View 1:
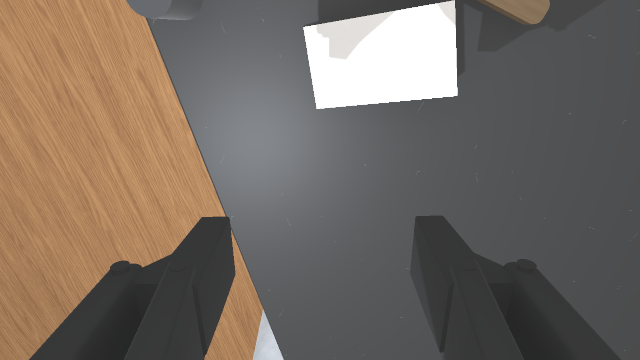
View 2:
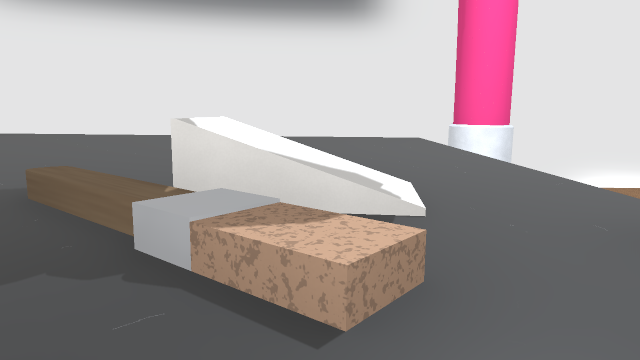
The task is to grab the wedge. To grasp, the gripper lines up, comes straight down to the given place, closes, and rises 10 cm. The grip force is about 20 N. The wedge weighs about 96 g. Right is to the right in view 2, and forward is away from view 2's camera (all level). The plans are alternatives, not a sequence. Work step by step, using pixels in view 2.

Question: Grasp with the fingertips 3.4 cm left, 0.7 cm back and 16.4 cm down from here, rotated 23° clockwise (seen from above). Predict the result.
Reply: Open fingertips: (294, 157) and (396, 167)
Their height above the table: 1.2 cm
Way in: clear.
The fingers overlap it by 0.7 cm from their tips.
They meet a corner or a slope.
That's too steep for friction to hold.
Answer: It slips out of the fingers as they lift.

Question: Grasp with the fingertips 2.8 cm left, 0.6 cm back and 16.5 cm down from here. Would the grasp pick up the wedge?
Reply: Open fingertips: (294, 161) and (415, 166)
Their height above the table: 1.1 cm
Way in: a finger hits the wedge at (272, 133).
Answer: No.
